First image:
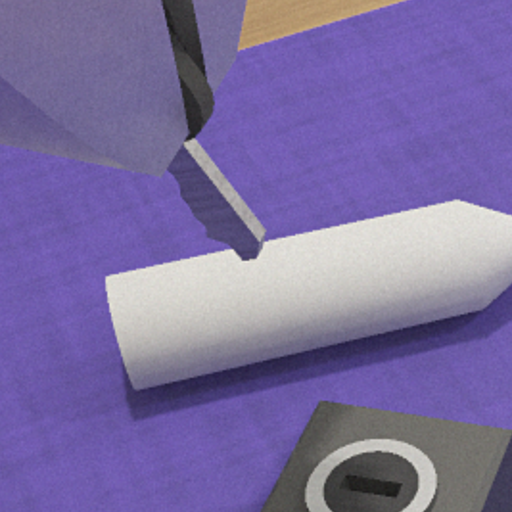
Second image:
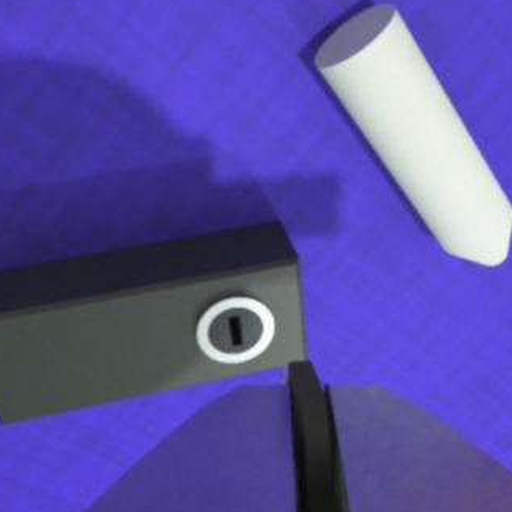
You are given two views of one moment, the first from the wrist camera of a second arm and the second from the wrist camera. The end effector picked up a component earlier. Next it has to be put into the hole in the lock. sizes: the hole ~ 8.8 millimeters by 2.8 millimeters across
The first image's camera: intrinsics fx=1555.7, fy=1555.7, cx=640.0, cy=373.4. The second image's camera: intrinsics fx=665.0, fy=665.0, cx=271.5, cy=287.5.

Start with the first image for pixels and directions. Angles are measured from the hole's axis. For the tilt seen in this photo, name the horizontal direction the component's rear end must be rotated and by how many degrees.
Right, 21°
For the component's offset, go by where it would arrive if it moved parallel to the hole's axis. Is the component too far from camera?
Yes
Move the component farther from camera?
No
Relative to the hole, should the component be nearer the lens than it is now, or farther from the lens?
Nearer
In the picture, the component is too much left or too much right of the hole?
Too much left
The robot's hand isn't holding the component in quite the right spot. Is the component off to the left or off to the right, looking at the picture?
It's off to the left.
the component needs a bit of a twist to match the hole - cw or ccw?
ccw
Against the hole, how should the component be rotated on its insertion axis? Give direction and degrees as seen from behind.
Anticlockwise 5°
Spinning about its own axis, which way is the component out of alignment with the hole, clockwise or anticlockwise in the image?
It's out clockwise.
